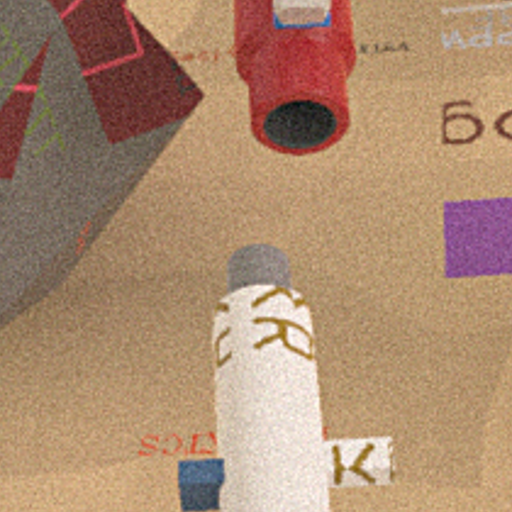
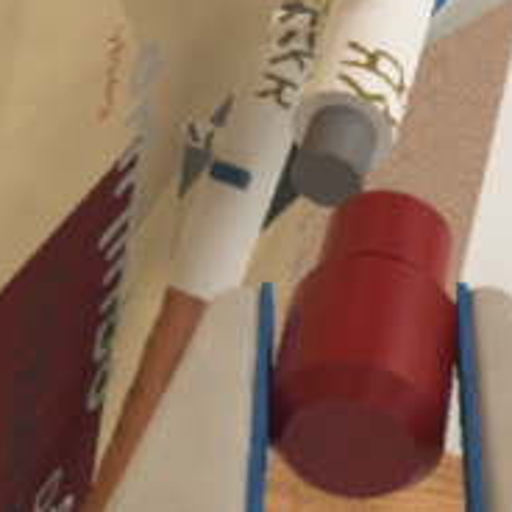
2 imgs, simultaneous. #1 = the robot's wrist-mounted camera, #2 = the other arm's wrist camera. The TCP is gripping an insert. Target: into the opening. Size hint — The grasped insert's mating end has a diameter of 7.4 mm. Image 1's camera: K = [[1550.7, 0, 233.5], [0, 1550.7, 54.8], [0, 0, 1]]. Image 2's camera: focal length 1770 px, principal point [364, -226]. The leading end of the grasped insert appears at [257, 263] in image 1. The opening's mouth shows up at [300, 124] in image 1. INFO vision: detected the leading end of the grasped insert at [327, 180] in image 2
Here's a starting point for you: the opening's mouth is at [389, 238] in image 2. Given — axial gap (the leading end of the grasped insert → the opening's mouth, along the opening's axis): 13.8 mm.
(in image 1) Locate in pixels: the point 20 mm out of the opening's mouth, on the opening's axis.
[309, 262]

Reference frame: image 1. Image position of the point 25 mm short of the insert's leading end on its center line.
[270, 451]

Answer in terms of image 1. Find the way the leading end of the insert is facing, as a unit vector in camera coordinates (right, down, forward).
[-0.04, -0.68, 0.74]

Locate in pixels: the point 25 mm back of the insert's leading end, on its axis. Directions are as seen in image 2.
[374, 34]

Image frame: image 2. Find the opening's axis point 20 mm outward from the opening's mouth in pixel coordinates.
[415, 105]

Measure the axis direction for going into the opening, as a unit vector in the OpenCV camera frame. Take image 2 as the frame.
[-0.14, 0.45, -0.88]

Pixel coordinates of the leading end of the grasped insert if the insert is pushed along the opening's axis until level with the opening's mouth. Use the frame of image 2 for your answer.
[303, 276]

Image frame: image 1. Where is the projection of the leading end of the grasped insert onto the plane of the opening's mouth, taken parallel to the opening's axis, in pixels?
[254, 171]

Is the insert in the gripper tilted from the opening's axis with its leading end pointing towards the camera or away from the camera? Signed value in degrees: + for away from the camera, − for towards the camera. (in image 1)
3

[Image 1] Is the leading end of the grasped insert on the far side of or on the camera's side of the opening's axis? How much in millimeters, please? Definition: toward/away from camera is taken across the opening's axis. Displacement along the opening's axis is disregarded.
far side, 8.0 mm

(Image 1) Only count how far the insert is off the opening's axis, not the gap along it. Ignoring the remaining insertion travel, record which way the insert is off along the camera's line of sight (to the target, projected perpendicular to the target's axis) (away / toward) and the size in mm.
Away, 8.0 mm
